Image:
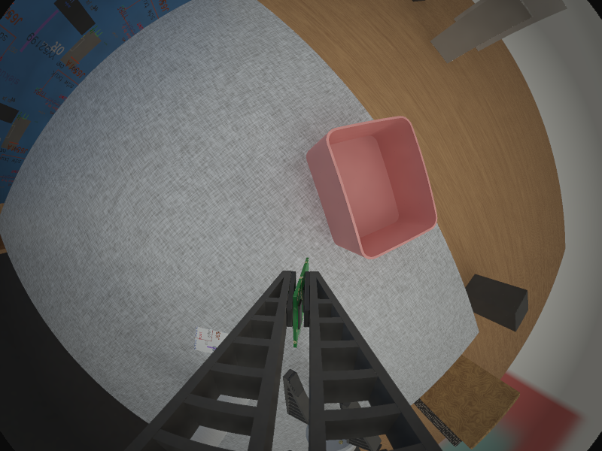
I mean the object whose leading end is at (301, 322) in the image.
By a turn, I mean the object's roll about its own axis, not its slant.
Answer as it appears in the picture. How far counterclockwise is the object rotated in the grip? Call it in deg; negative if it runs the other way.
-7
